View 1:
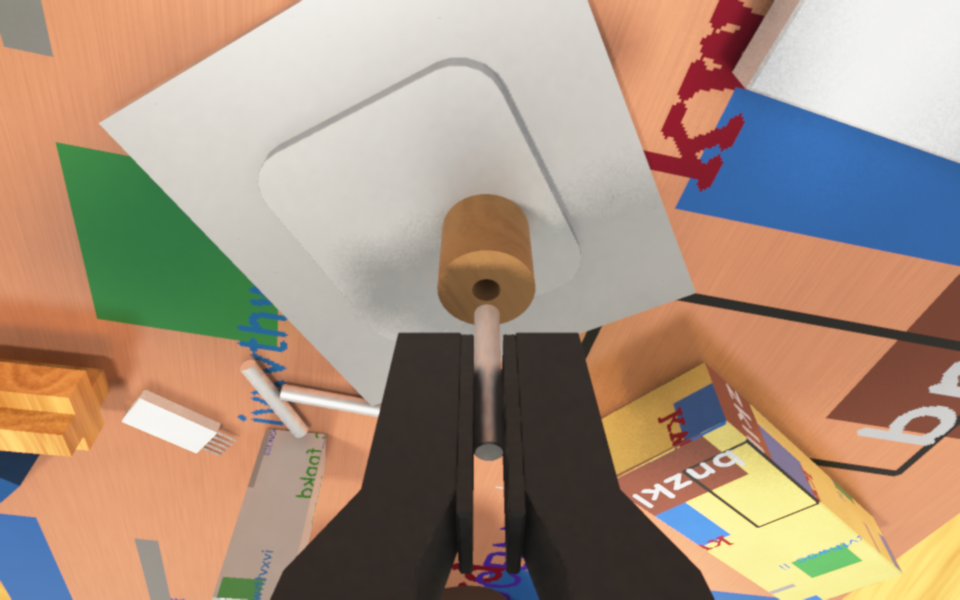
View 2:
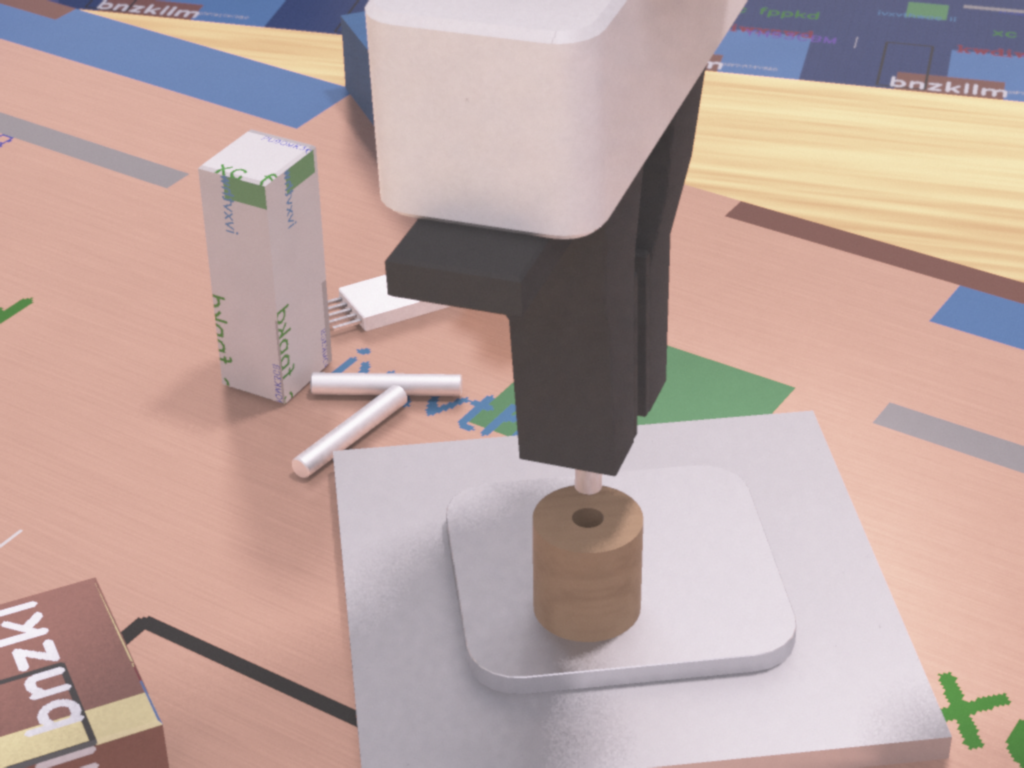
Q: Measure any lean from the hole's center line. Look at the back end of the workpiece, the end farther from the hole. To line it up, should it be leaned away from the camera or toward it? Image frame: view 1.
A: Away
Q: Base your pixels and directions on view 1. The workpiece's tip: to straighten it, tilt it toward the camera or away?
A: Toward, by 1.6°.
